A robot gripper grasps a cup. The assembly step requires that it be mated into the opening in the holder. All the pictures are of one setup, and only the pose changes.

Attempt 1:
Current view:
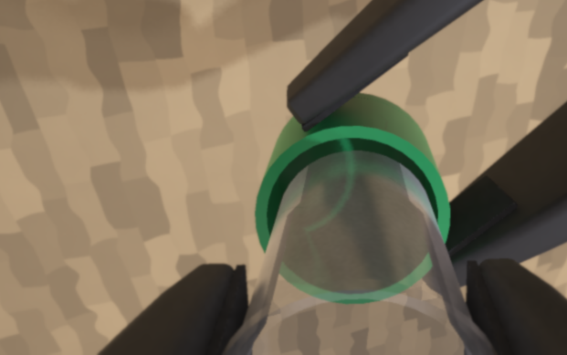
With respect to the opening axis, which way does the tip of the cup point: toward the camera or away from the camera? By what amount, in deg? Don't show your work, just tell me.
0 degrees
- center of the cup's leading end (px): (355, 222)

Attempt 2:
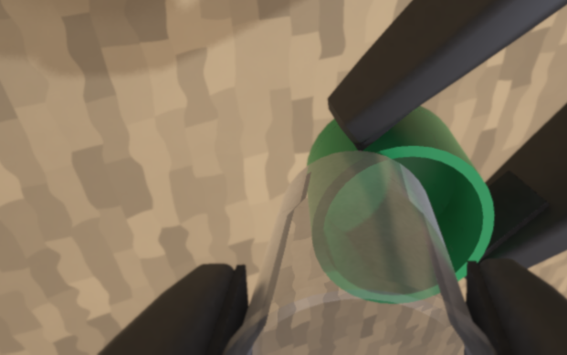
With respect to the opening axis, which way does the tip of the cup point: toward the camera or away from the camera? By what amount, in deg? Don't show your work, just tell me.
away, 8 degrees
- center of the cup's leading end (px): (355, 222)
